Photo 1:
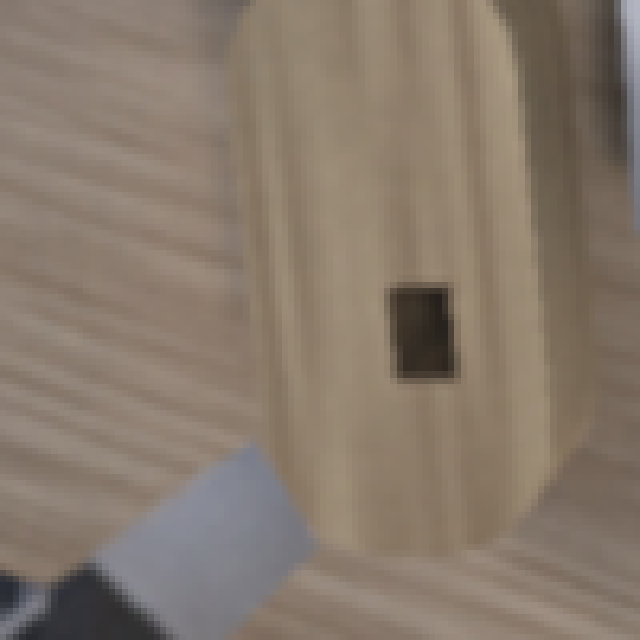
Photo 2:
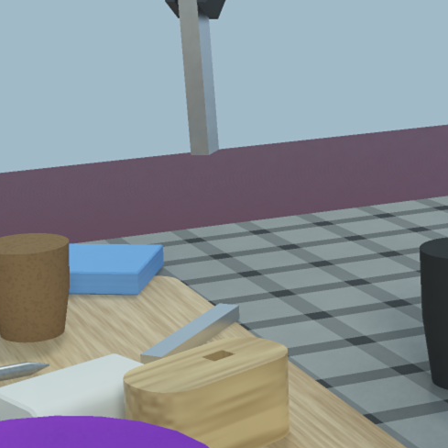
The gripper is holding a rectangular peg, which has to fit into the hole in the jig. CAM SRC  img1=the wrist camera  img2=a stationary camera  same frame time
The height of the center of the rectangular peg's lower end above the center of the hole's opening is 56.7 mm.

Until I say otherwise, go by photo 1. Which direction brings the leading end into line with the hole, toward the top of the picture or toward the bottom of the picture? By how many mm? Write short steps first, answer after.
Leading end at (253, 511), hole at (422, 333)
Gap along the axis ≈ 56.7 mm
Pushed straight in, it lands at (448, 331)
Its miss has a component of 2.8 px toward the top of the picture
Scale that way ≈ 11.98 px/mm
Offset = 2.8 / 11.98 = 0.2 mm
Answer: 0.2 mm down
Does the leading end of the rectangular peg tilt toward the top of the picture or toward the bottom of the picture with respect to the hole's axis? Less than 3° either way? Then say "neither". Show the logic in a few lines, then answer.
Leading end at (253, 511)
20 mm back along its center line: (162, 592)
If it were straight, that would be at (155, 602)
The difference has a component of 10.9 px toward the top of the picture
At about 16.98 px/mm, that's 10.9 / 16.98 = 0.6 mm
Its tail end leans asin(0.6 / 20) = 2° that way, so its leading end points toward the bottom of the picture
Answer: neither
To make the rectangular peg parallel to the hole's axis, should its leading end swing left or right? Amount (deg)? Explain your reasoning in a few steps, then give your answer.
Leading end at (253, 511)
20 mm back along its center line: (162, 592)
If it were straight, that would be at (155, 602)
The difference has a component of 7.6 px right
At about 16.81 px/mm, that's 7.6 / 16.81 = 0.5 mm
Its tail end leans asin(0.5 / 20) = 1° that way, so its leading end points left
Answer: 1° right
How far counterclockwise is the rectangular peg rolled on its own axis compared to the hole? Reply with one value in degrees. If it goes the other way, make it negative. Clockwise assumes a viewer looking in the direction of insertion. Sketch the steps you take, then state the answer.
Across its leading end, its midline runs from (221, 458) to (286, 564)
Matched to the hole, that would run from (247, 451) to (259, 571)
So it's rolled about 27° counterclockwise
Answer: 27
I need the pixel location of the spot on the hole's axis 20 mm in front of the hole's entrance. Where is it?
(362, 386)
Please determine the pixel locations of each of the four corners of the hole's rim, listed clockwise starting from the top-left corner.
(385, 287), (449, 283), (459, 379), (395, 382)
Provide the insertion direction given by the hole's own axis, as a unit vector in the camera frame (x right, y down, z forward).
[0.27, -0.16, 0.95]
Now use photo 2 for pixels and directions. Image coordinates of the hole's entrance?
(218, 355)
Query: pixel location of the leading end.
(205, 152)
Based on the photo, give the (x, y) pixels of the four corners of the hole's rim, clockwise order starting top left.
(201, 357), (222, 349), (235, 354), (214, 361)
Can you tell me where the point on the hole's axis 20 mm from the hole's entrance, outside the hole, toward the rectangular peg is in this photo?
(215, 286)
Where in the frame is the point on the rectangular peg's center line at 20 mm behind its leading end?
(199, 77)
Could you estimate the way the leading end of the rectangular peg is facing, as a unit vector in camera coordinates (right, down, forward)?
[0.09, 0.97, 0.25]
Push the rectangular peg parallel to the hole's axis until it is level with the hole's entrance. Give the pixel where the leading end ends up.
(213, 353)
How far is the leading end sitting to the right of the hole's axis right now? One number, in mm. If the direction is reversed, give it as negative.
-1.5
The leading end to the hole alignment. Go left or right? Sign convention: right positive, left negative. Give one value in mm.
1.5
